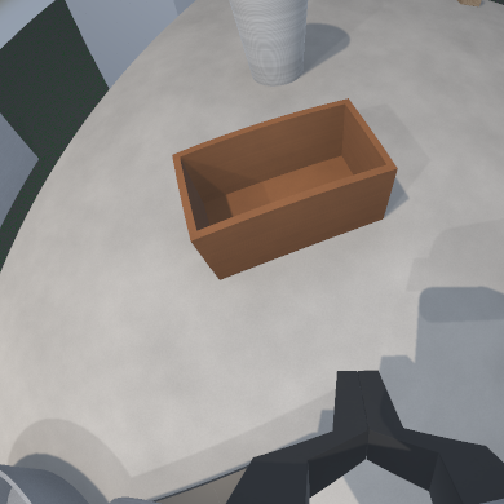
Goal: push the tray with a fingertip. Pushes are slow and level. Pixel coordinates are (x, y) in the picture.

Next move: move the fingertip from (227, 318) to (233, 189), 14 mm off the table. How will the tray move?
It slides, and turns clockwise by about 40° (seen from above).
